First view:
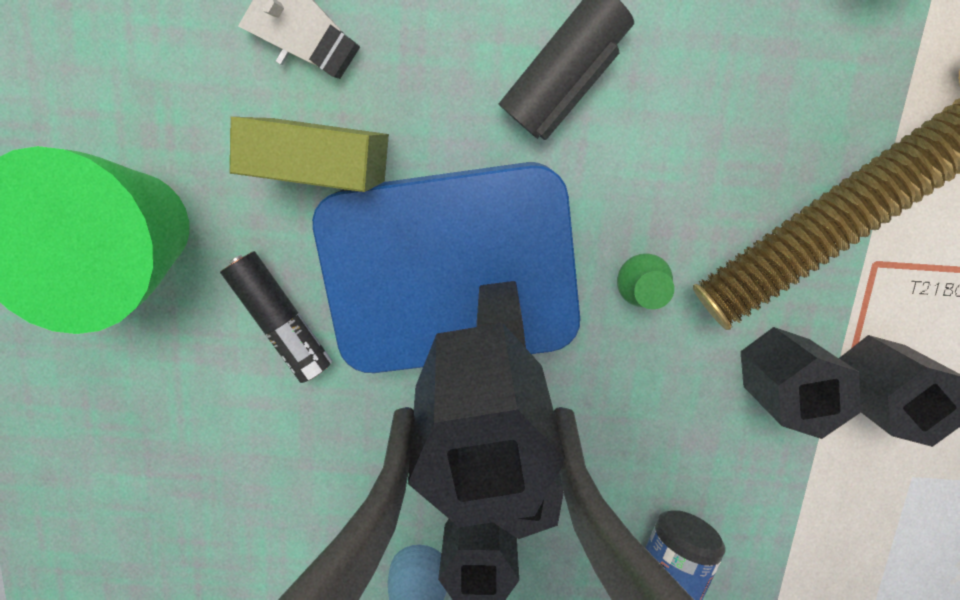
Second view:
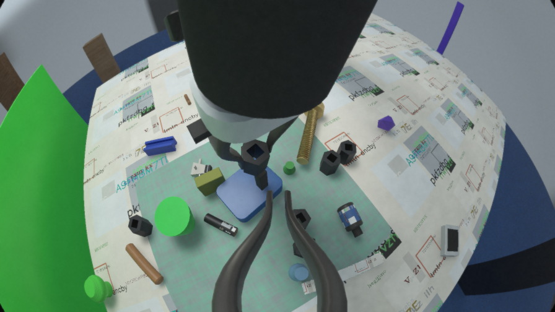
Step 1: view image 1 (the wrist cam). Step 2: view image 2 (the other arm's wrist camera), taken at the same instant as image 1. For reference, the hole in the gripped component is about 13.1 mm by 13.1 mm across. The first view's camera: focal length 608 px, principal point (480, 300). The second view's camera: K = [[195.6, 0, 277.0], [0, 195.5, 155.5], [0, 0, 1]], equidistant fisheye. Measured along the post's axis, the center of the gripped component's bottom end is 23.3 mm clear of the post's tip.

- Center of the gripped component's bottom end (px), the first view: (478, 375)
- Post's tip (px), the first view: (502, 344)
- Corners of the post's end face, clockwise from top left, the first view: (475, 325), (522, 319), (527, 362), (482, 368)
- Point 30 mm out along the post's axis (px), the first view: (504, 390)
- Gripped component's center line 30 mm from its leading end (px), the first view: (486, 462)
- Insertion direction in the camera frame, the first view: [0.02, -0.27, 0.96]
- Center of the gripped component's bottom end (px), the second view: (253, 164)
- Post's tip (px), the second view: (260, 171)
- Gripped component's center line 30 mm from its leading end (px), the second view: (255, 152)
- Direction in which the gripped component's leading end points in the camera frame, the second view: [-0.16, 0.42, 0.89]
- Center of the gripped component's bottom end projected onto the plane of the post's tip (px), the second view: (255, 173)
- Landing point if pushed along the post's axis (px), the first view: (480, 341)

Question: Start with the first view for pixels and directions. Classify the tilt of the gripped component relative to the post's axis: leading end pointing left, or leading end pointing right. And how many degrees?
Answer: Left, 4°

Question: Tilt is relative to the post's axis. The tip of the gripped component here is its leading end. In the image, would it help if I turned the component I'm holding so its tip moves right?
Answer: Yes

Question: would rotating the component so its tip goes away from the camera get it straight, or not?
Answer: yes

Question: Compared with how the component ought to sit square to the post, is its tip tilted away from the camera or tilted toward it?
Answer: Toward it

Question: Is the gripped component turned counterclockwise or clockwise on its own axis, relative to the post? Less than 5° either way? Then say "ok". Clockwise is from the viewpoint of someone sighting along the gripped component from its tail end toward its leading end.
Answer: ok

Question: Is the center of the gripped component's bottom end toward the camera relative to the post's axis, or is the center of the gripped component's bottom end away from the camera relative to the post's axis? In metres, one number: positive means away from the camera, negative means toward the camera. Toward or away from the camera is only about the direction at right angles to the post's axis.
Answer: -0.0008
